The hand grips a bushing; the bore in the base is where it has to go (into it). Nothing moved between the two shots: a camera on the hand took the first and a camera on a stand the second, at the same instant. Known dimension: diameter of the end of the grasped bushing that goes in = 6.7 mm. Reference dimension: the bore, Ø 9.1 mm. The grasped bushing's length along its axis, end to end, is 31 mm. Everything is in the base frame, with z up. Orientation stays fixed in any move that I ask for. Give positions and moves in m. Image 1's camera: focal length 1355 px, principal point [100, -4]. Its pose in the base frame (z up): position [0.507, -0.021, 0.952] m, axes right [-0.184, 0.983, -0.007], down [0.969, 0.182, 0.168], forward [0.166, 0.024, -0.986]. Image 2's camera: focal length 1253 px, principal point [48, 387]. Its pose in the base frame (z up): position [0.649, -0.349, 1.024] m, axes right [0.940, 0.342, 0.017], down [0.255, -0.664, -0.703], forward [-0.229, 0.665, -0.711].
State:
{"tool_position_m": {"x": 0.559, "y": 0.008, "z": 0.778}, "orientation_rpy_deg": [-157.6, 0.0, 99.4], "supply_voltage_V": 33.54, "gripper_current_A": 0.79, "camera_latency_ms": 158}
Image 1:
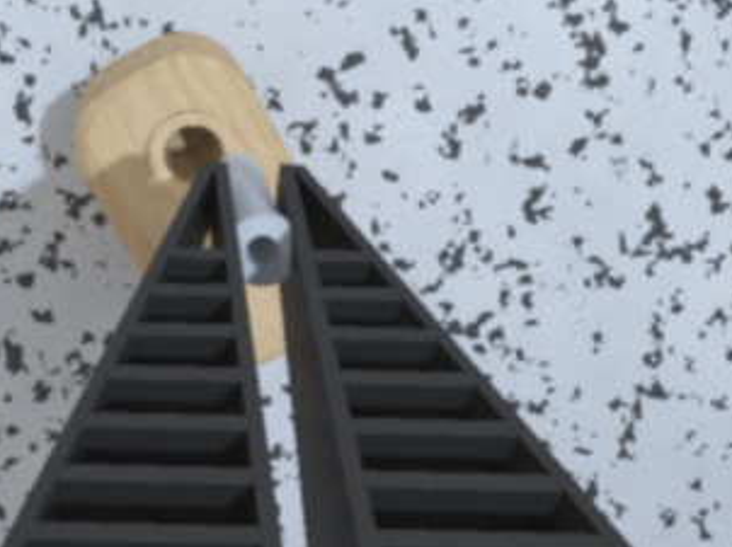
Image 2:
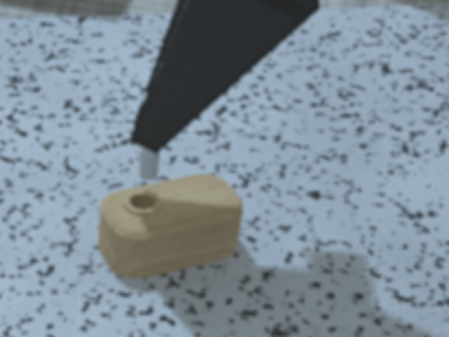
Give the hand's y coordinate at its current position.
0.008 m

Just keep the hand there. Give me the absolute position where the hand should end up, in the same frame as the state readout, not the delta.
{"x": 0.559, "y": 0.008, "z": 0.778}

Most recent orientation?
[-157.6, 0.0, 99.4]
